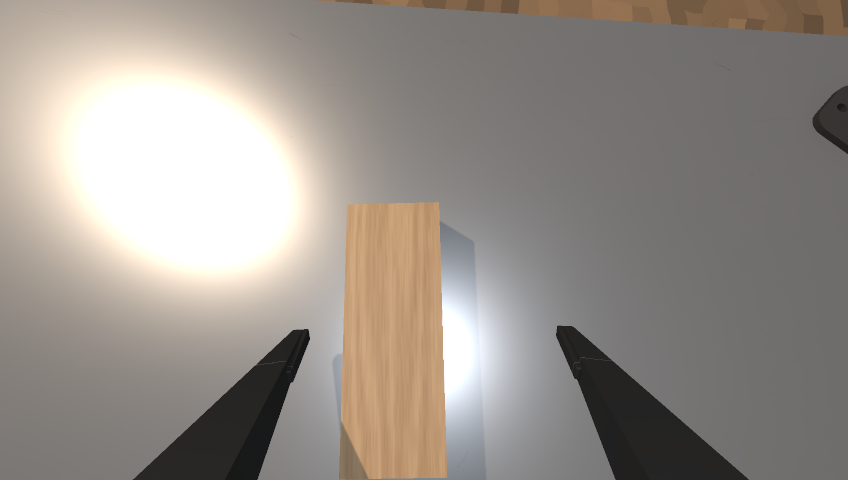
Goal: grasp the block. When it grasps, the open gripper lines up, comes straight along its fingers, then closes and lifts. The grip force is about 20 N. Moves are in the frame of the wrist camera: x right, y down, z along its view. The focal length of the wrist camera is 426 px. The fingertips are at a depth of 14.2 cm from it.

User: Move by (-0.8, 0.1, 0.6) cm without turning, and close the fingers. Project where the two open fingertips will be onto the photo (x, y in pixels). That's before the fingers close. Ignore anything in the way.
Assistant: (292, 333) and (528, 330)

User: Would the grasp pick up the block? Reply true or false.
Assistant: true
